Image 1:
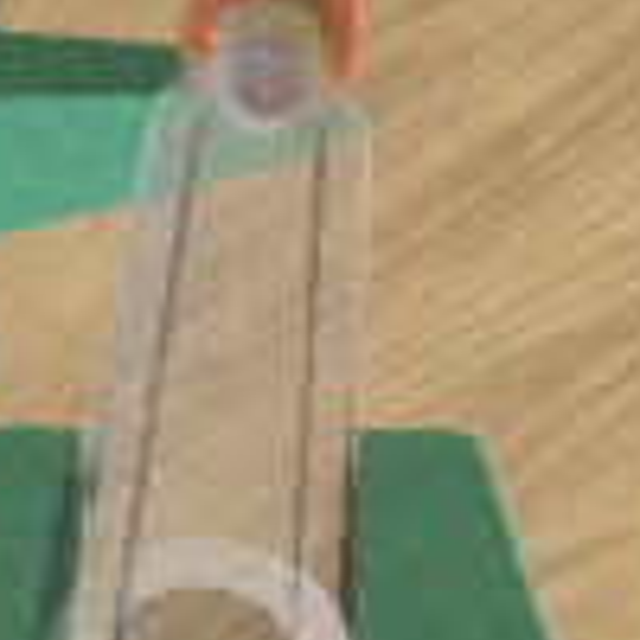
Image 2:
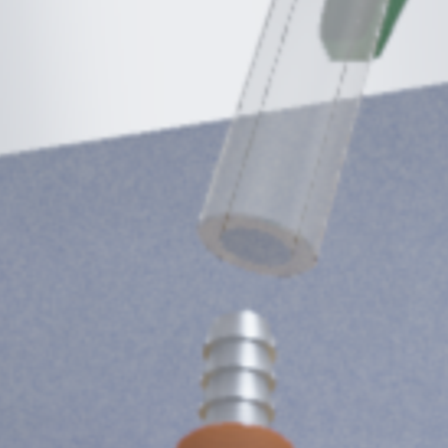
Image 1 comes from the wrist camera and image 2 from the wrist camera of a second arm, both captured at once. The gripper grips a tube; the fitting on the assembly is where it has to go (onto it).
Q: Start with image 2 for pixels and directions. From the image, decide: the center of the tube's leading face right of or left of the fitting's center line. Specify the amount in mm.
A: right, 1 mm
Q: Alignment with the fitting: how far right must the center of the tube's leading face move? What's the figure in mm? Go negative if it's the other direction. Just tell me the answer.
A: -1
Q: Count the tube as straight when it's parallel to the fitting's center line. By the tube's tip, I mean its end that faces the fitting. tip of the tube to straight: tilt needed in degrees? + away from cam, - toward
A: -7°
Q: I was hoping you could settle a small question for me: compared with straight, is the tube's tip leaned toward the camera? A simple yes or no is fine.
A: No
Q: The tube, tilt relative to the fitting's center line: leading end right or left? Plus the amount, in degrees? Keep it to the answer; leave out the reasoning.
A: left, 13°
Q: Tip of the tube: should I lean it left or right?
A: Right.
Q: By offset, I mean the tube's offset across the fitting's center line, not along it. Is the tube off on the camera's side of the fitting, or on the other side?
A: the camera's side
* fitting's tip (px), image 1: (263, 86)
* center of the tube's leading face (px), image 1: (258, 147)
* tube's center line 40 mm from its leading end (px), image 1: (210, 582)
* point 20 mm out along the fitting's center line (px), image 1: (255, 169)
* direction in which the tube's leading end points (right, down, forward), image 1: [0.03, -0.35, 0.93]
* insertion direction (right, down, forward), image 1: [0.00, -0.10, 0.99]
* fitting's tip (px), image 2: (240, 327)
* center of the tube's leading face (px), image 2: (255, 247)
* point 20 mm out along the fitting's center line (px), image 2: (247, 171)
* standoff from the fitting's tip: 10 mm
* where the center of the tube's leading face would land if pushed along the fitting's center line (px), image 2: (253, 324)
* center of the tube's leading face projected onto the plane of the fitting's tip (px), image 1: (261, 109)
